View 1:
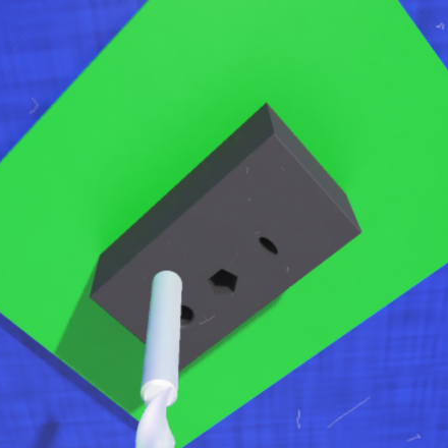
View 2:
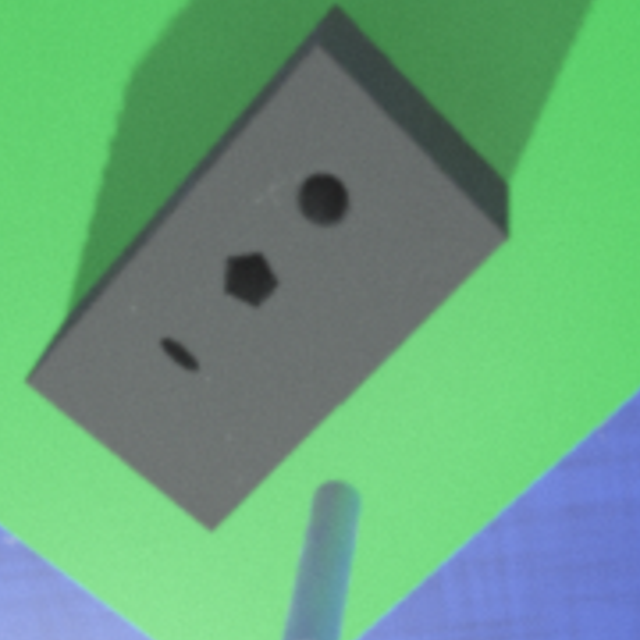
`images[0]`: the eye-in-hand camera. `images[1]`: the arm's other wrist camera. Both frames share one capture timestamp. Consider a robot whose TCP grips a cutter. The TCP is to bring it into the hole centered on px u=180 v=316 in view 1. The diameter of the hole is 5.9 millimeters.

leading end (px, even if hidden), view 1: [167, 282]
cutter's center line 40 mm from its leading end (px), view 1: [157, 416]
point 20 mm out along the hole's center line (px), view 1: [179, 364]
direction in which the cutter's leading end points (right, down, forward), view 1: [0.03, -0.59, 0.81]
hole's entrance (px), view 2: [324, 198]
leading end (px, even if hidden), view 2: [337, 499]
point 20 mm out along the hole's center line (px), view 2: [306, 253]
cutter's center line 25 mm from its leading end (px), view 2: [315, 615]
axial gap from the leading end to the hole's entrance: 28.2 mm
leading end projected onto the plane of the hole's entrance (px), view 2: [356, 398]
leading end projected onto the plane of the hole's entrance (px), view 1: [171, 220]
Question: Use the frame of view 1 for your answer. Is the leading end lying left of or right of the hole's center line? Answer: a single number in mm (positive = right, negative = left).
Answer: -3.4
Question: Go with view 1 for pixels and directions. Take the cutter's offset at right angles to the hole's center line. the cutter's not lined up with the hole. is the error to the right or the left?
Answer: to the left
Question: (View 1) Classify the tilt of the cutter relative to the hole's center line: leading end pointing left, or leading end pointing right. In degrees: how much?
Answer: 0 degrees
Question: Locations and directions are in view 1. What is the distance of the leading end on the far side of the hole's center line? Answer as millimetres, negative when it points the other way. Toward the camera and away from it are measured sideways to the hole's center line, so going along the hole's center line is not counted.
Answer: -25.2
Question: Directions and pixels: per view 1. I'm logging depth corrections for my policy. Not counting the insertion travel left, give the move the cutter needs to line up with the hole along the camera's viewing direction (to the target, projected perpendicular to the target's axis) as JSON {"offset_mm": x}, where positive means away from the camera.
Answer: {"offset_mm": 25.2}
